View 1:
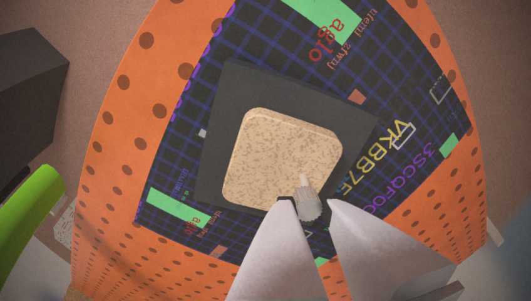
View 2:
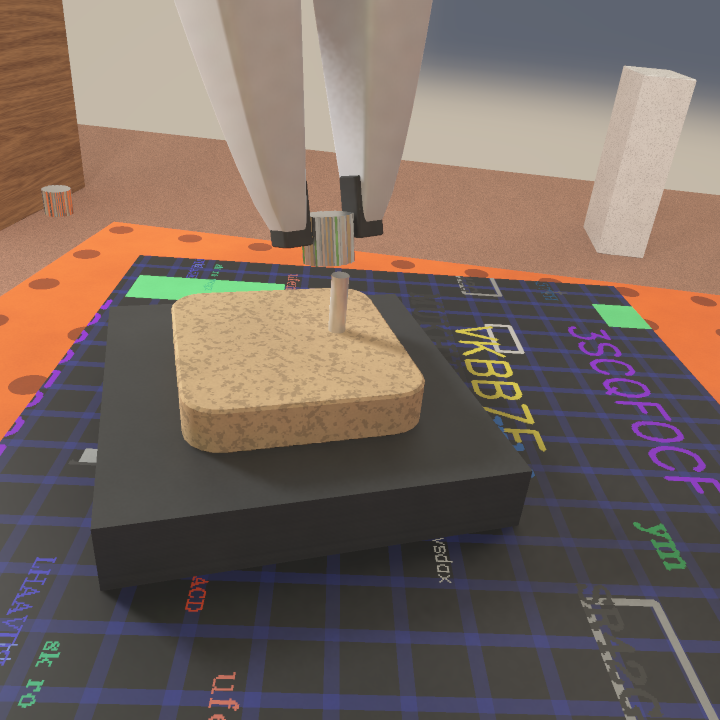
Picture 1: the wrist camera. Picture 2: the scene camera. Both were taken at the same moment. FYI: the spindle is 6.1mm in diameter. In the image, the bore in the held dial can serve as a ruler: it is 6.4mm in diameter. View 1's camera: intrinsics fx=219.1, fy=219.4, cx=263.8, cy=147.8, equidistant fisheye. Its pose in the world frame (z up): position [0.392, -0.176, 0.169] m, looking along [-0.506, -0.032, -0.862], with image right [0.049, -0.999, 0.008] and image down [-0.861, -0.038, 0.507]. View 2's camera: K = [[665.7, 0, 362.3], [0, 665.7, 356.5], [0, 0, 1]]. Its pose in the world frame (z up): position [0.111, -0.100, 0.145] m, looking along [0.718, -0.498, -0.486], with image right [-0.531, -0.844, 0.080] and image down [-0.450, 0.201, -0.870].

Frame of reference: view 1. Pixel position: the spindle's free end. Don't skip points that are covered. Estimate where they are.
(307, 195)
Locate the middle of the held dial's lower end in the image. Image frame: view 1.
(304, 196)
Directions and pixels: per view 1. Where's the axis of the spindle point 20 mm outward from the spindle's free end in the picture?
(312, 216)
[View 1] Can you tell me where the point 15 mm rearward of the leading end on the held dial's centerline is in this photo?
(308, 209)
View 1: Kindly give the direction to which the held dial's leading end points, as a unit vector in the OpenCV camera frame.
[-0.02, -0.32, 0.95]
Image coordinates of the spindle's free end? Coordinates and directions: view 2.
(340, 275)
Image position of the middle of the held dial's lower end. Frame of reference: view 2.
(329, 261)
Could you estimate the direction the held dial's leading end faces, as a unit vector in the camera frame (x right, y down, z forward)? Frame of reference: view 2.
[0.03, 0.95, 0.32]
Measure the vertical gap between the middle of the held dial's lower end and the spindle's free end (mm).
4.4 mm
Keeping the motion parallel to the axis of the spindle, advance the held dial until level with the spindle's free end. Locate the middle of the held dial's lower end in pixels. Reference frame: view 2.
(328, 273)
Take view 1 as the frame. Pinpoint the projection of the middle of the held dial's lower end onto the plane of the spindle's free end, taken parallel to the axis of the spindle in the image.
(303, 192)
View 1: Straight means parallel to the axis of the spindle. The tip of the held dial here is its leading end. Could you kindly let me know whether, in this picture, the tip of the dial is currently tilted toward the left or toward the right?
The tip is tilted toward the left.
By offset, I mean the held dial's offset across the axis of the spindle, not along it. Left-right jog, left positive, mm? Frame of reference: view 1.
-2.4 mm
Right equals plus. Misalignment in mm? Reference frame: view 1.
-2.4 mm
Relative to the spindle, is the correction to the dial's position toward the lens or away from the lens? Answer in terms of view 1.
Away from the lens
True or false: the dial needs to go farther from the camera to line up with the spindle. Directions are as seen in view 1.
True
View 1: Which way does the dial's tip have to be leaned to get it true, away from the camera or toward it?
Toward
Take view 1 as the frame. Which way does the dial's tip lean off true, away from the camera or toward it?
Away
